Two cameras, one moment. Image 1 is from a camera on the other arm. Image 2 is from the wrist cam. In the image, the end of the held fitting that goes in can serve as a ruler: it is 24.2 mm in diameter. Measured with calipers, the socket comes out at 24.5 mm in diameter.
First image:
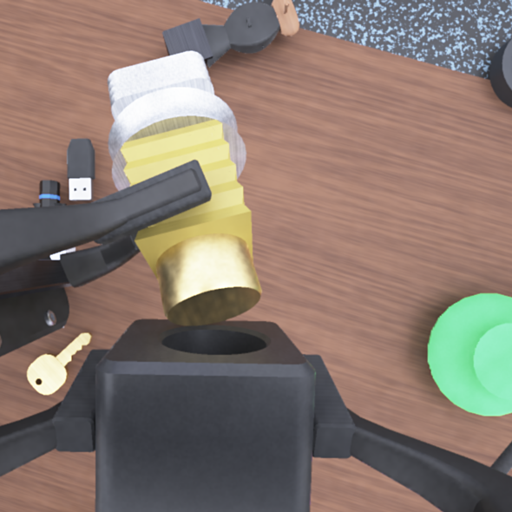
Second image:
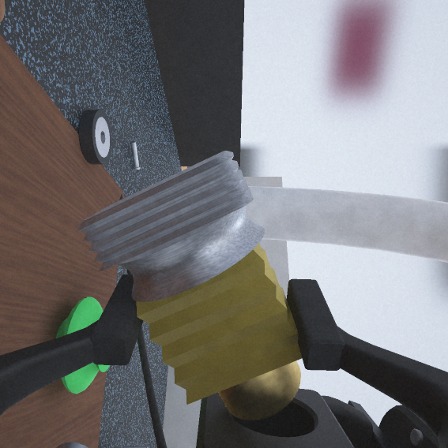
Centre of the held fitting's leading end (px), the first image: (214, 307)
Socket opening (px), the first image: (214, 337)
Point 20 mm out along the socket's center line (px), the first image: (216, 252)
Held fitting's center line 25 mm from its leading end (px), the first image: (193, 222)
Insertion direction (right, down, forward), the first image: [-0.02, 1.00, 0.06]
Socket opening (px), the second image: (272, 411)
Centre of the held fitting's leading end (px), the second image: (263, 387)
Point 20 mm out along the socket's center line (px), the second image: (277, 341)
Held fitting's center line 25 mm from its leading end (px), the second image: (227, 316)
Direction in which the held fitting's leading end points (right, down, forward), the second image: [0.43, 0.89, 0.18]
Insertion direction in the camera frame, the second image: [-0.09, 0.99, -0.06]
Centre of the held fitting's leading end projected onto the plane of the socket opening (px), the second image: (261, 410)
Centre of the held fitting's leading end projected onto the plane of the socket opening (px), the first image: (213, 334)

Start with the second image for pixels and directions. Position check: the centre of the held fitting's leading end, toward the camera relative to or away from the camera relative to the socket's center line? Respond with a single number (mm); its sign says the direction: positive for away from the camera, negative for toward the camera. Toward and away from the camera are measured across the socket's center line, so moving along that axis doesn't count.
-0.5

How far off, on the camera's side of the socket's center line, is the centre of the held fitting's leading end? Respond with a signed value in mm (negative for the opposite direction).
0.5

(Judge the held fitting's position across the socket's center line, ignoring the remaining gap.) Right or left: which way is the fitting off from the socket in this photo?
It's off to the left.

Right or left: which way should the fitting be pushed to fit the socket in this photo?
It should be pushed to the right.

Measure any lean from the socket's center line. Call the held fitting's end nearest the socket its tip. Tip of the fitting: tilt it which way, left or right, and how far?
28° to the left

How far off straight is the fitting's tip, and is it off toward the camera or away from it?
21°, away from the camera

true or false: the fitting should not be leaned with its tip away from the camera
true

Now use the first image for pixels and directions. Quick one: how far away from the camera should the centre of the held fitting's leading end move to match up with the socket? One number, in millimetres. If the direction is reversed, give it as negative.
-3.0

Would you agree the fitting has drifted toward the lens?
No
